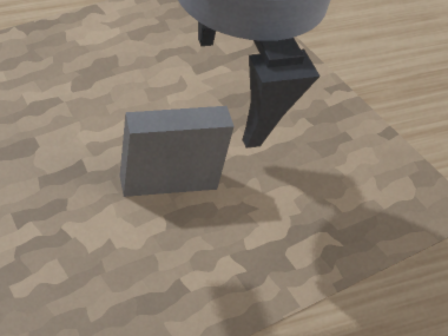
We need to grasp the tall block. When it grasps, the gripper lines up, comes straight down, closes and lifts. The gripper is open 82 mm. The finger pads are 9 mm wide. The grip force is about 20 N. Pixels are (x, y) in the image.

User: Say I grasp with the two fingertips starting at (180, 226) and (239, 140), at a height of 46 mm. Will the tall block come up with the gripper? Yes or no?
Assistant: No
